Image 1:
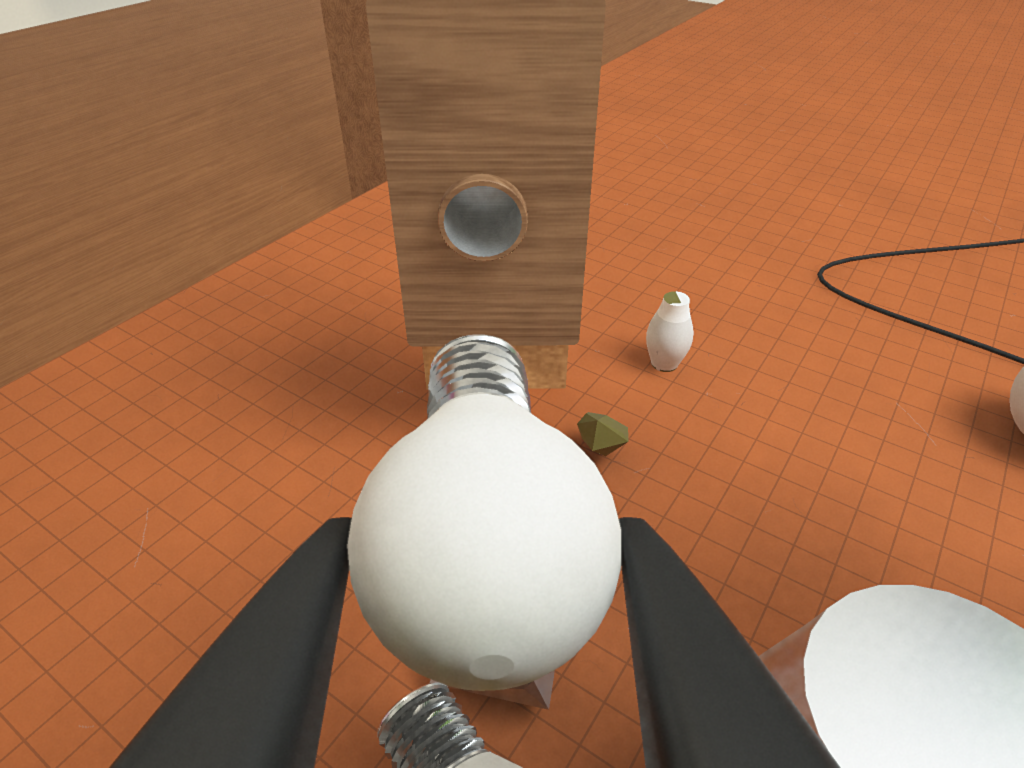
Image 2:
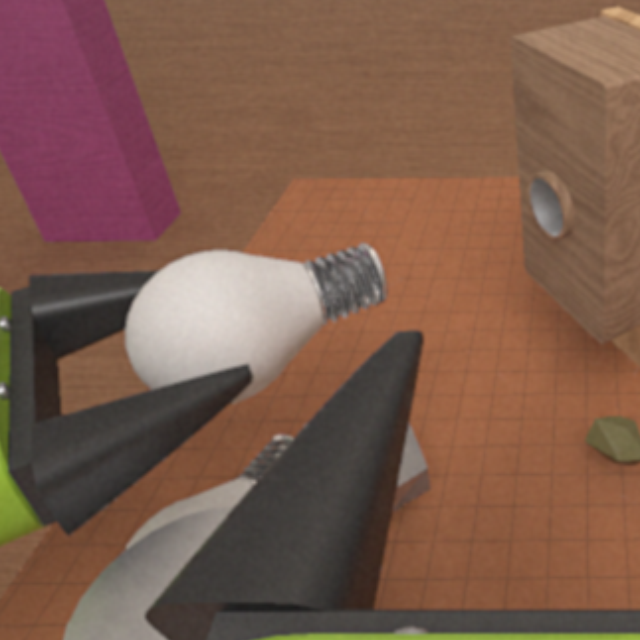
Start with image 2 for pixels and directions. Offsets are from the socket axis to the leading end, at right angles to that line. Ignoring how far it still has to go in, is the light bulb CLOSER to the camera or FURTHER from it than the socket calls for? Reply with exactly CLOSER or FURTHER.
FURTHER
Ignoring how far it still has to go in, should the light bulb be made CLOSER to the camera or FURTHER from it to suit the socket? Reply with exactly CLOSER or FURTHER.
CLOSER
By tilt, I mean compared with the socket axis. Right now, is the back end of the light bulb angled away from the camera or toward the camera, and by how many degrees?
Toward the camera, 4.6 degrees
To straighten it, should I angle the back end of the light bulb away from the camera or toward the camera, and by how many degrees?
Away from the camera, 4.6 degrees
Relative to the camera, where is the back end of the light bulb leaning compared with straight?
Toward the camera
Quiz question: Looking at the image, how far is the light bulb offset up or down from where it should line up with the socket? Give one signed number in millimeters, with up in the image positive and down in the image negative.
-0.9 mm
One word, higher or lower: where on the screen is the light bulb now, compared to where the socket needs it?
lower
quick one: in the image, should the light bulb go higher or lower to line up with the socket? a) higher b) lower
a
